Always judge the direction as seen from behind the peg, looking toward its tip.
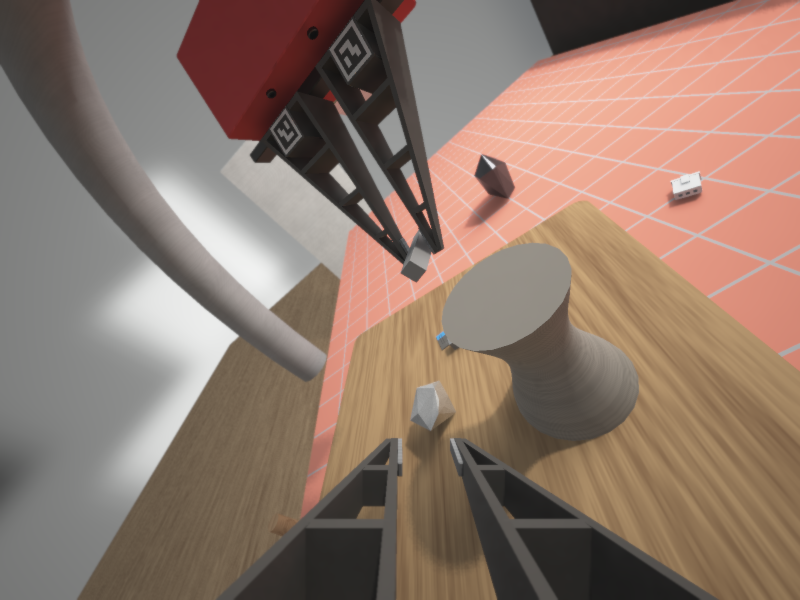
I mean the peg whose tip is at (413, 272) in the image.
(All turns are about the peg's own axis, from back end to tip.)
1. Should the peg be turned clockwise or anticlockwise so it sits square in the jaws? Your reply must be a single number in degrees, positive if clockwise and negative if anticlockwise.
-21
